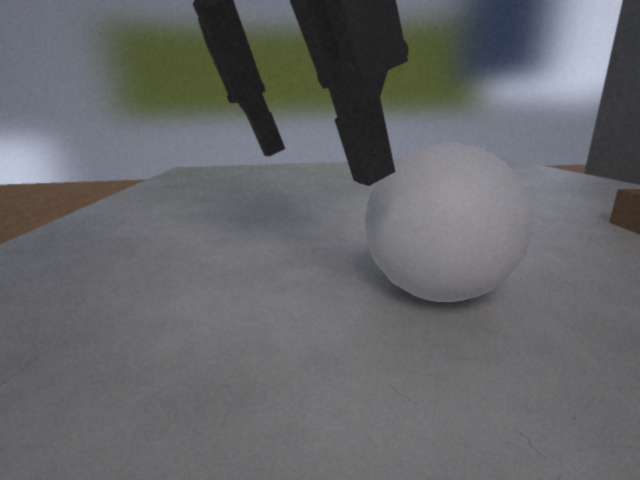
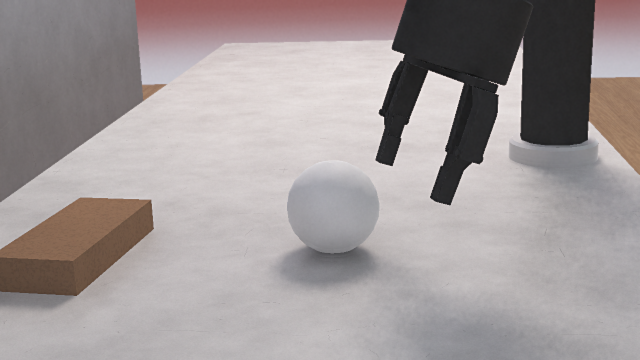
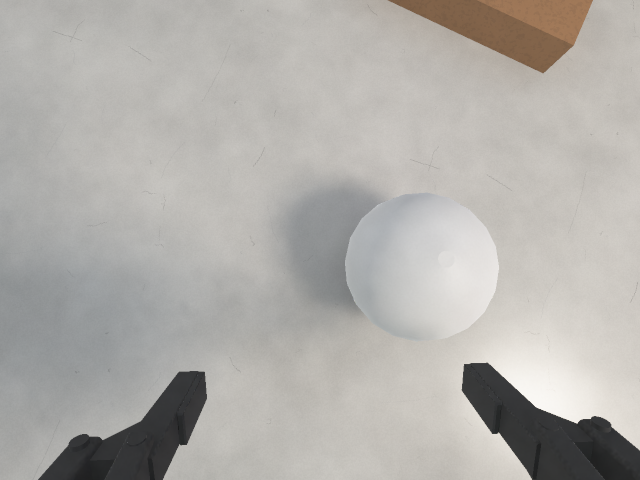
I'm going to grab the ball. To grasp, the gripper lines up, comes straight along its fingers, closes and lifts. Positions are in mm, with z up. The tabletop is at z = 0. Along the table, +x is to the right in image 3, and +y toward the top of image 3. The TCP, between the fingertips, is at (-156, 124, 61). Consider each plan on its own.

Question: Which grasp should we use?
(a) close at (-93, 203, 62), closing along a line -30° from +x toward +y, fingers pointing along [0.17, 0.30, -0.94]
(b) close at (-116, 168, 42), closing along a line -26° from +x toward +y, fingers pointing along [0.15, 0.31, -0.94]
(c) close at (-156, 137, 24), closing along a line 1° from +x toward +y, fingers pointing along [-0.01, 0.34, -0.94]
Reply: (b)
